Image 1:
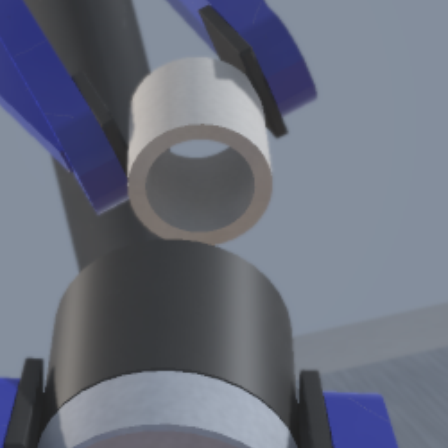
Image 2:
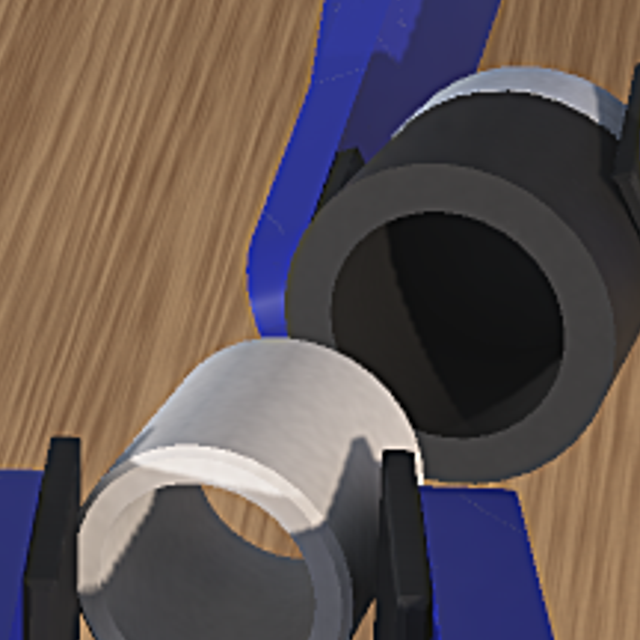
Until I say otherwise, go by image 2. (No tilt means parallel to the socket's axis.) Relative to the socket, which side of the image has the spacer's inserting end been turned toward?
Left
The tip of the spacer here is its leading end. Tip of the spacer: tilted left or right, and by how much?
Left by 2°
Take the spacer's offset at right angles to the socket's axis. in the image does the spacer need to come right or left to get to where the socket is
right
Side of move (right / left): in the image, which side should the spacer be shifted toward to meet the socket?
Right
